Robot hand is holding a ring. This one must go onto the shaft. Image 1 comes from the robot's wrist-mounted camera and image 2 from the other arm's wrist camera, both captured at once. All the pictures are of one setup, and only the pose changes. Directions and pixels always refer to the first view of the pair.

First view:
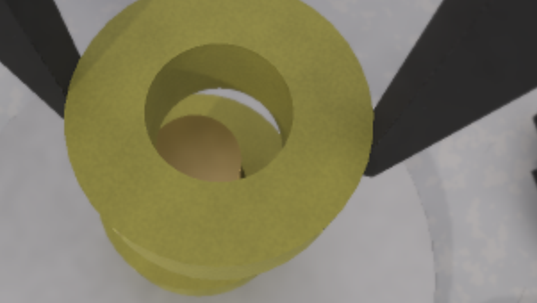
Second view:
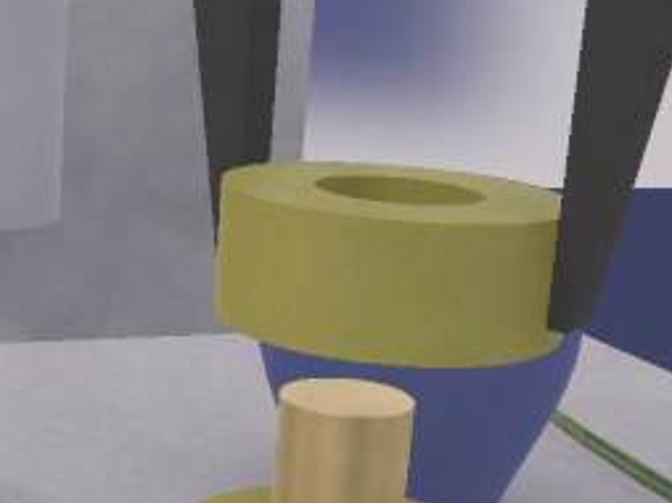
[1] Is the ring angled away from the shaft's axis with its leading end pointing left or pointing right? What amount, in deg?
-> 0 degrees
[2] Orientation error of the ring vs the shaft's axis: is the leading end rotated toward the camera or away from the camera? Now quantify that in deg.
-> 0 degrees
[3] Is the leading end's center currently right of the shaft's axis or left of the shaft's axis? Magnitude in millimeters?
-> Right, 5.8 mm

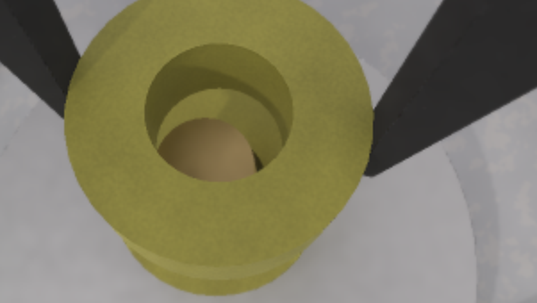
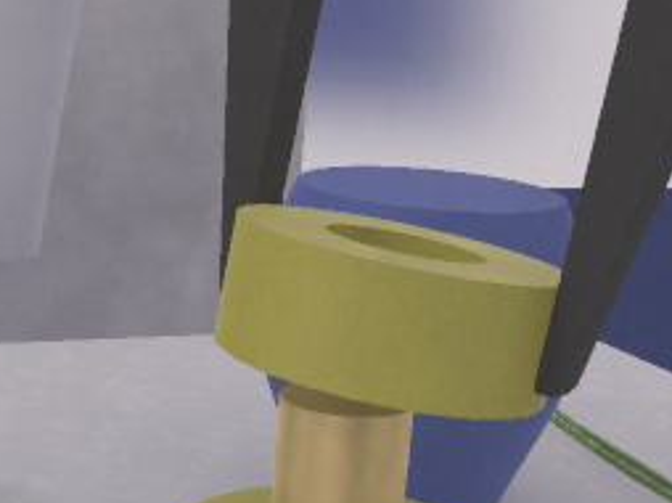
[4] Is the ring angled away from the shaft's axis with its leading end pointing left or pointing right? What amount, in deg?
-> Left, 6 degrees
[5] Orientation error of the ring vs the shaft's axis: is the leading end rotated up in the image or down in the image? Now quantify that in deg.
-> Down, 5 degrees
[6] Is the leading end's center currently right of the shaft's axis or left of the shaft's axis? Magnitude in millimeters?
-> Right, 3.9 mm

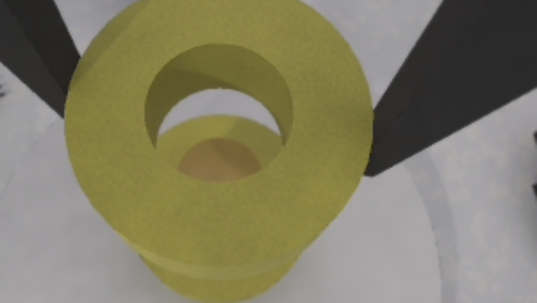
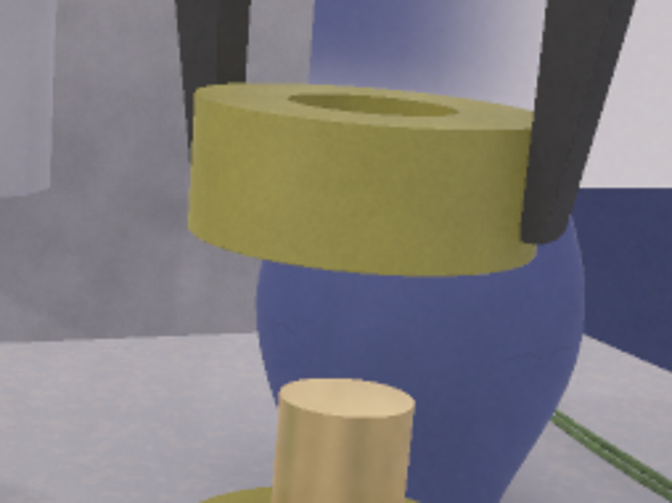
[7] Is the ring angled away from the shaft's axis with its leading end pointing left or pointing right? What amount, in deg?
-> 0 degrees
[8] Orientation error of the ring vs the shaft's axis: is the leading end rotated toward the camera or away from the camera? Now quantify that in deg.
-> 0 degrees
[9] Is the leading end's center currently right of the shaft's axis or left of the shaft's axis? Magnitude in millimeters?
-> 0.0 mm

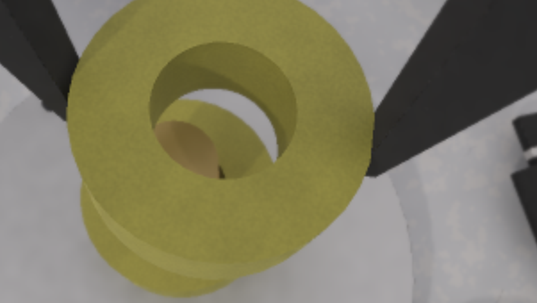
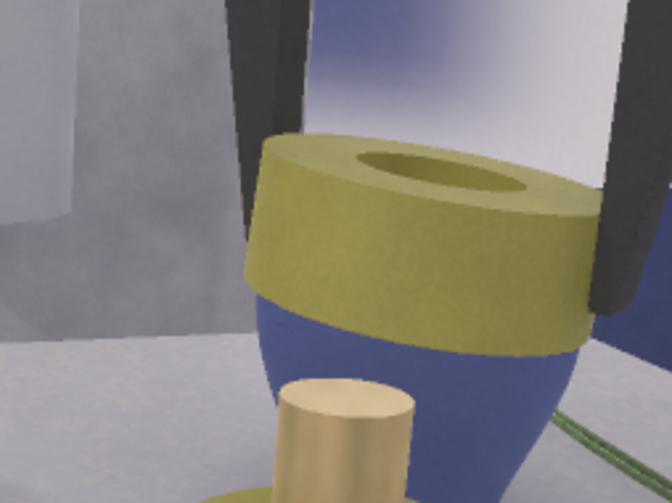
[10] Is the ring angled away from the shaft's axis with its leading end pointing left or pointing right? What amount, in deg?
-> Left, 5 degrees
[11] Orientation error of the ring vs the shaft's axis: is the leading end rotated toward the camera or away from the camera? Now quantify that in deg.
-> 0 degrees
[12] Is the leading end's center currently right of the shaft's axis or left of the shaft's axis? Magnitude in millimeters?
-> Right, 10.0 mm
